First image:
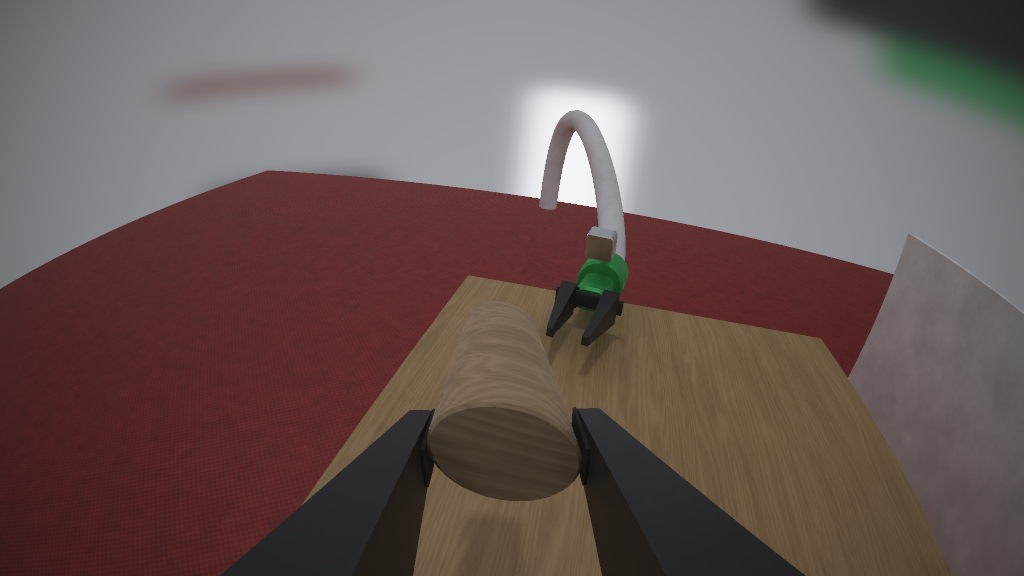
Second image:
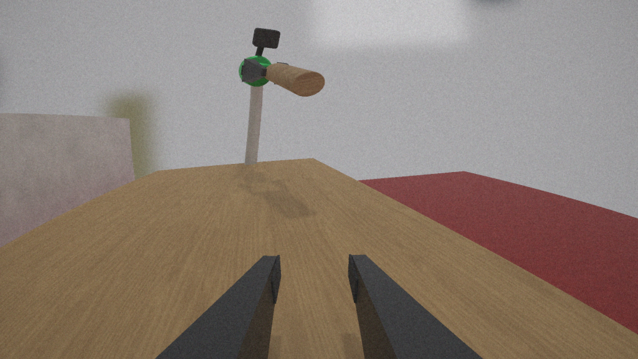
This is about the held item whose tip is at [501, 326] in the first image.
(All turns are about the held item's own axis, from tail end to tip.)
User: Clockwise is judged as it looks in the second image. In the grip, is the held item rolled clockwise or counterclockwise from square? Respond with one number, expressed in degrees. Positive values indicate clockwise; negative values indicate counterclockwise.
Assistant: -19
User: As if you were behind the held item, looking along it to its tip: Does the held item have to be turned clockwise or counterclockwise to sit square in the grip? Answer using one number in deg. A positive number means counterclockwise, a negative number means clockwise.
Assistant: 19
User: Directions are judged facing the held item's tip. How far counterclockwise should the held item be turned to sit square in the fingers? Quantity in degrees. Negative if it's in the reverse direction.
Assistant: -19
